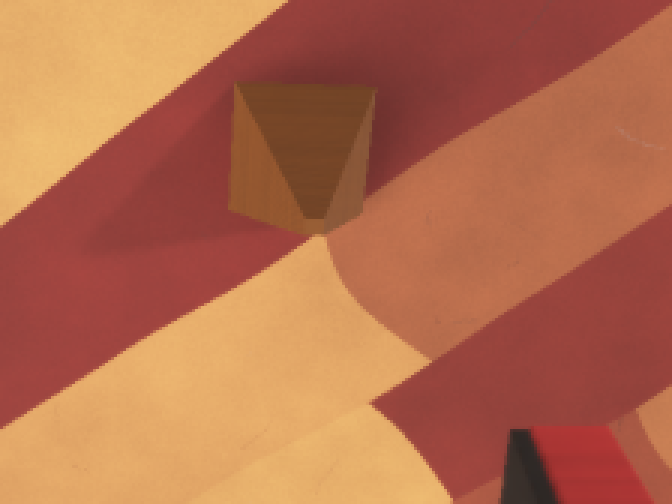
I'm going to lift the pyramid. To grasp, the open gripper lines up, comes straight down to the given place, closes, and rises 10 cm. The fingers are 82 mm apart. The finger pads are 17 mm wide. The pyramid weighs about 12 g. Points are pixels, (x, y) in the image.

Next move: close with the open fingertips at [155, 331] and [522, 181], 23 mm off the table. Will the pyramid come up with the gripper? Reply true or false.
false
